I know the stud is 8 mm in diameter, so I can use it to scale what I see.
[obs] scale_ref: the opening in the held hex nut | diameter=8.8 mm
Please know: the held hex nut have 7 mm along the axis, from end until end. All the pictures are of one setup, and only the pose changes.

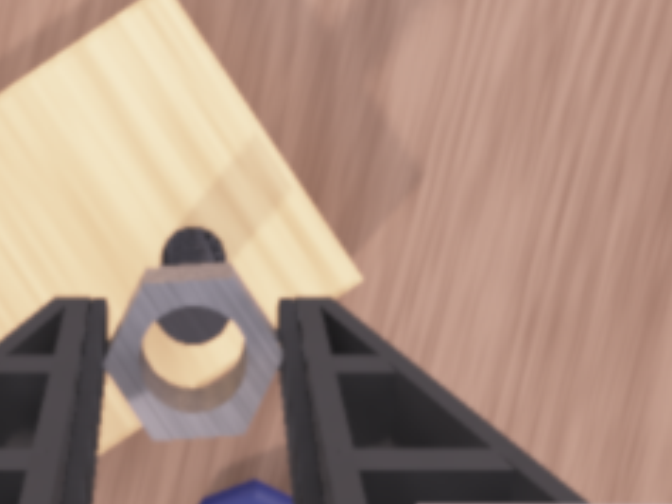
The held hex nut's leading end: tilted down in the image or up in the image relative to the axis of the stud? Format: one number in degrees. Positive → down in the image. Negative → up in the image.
0

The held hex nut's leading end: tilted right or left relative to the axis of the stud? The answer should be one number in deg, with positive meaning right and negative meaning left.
0

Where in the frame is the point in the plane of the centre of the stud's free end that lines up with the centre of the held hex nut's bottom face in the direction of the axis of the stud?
(192, 306)

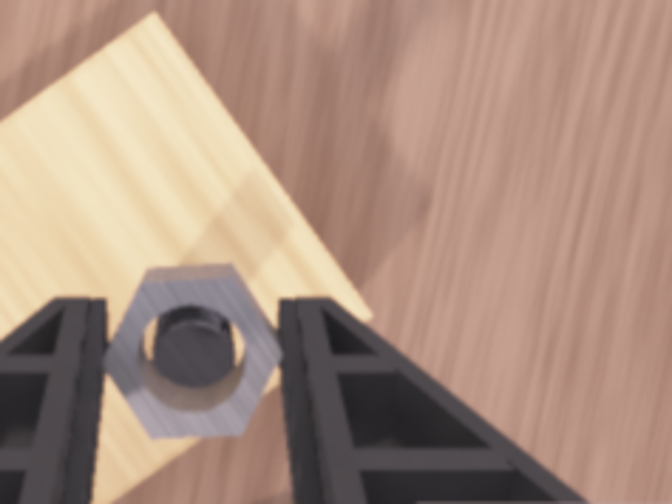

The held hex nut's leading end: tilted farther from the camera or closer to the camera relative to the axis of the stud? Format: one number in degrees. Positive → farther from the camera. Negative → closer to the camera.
1

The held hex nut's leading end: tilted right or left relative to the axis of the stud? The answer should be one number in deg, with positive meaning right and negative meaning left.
2

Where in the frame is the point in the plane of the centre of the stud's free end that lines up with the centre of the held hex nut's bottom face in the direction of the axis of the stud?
(194, 323)

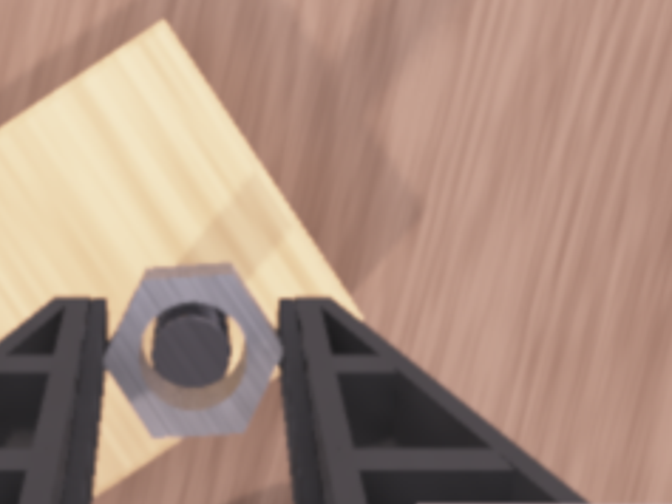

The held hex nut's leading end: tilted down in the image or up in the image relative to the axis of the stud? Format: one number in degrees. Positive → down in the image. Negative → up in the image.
2

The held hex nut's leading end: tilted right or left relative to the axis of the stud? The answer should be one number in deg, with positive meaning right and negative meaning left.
0

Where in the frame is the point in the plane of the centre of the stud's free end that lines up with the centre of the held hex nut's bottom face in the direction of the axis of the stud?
(193, 310)

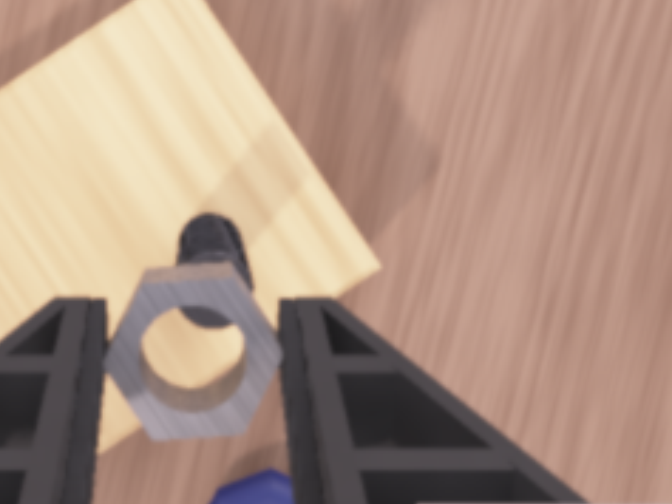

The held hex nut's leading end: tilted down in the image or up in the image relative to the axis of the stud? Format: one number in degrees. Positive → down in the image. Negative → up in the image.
0

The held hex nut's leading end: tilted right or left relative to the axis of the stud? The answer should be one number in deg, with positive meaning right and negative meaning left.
0

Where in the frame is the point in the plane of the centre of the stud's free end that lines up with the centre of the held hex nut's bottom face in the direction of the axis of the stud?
(192, 309)

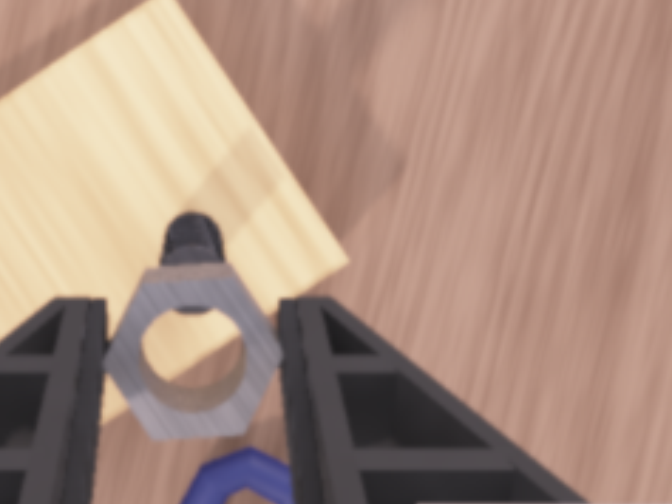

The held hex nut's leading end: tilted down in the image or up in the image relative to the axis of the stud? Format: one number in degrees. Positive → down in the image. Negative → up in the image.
0

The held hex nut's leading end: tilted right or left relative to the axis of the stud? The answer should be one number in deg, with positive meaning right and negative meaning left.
0

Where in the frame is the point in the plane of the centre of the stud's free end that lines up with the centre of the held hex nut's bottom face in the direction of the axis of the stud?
(192, 281)

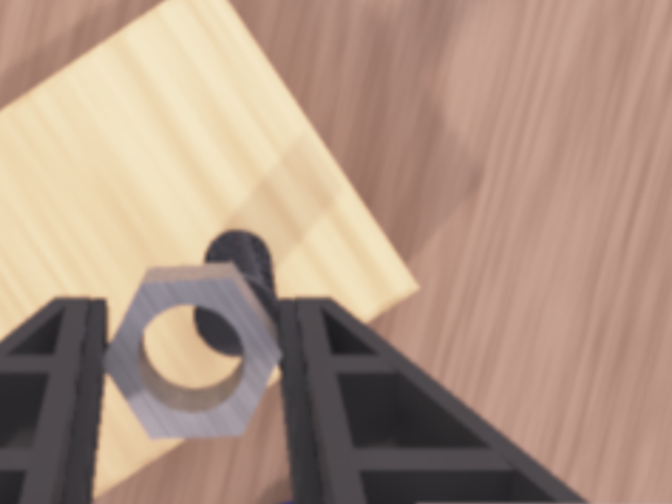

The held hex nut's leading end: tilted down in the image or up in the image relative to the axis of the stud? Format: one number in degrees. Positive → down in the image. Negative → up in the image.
0

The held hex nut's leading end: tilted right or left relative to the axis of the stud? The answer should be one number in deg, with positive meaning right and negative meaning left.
0

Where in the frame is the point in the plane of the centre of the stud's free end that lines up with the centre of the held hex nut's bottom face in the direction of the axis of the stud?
(196, 325)

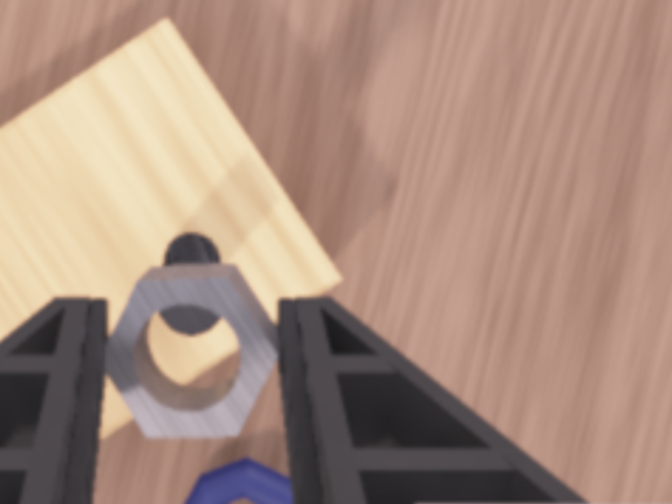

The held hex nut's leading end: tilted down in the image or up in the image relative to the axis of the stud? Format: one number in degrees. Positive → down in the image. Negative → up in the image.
1

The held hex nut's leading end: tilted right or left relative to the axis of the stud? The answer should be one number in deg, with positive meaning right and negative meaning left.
8

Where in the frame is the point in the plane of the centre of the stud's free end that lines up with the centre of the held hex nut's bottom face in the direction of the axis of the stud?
(197, 270)
